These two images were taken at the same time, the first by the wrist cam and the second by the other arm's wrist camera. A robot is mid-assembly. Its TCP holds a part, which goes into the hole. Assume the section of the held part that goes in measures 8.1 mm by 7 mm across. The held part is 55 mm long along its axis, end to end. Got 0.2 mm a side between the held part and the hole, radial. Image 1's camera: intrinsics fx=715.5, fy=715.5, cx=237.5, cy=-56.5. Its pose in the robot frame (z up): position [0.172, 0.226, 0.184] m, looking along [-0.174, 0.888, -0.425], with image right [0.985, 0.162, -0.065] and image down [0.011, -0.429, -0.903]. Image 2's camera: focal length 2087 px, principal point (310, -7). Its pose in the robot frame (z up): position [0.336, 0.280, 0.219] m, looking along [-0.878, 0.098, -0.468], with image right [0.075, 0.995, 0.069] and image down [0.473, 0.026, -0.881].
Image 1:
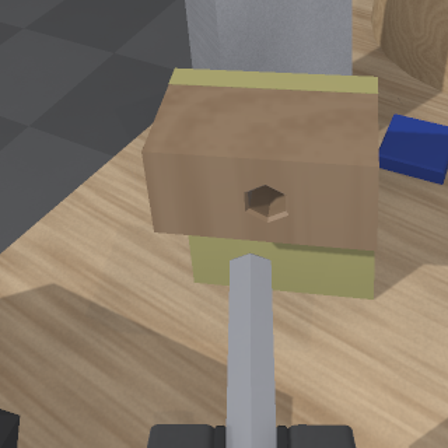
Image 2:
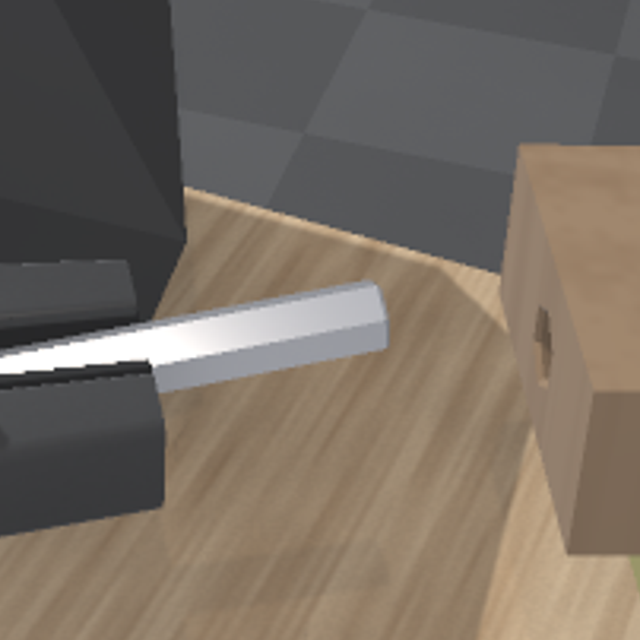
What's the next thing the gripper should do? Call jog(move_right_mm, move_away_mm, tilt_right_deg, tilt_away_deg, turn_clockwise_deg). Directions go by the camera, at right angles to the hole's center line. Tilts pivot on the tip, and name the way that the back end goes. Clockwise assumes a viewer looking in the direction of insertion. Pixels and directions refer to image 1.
jog(1.0, 4.2, -9, -7, -3)
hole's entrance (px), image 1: (266, 203)
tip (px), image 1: (250, 265)
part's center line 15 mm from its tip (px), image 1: (250, 355)
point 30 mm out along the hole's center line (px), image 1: (242, 345)
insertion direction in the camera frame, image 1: [0.16, -0.43, 0.89]
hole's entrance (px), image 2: (542, 347)
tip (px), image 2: (382, 312)
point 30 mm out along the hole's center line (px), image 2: (273, 344)
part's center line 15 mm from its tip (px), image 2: (248, 339)
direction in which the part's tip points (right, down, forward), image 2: [0.97, -0.17, 0.15]
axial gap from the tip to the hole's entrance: 18.3 mm
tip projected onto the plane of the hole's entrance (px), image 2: (547, 314)
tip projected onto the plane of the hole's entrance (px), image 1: (264, 187)
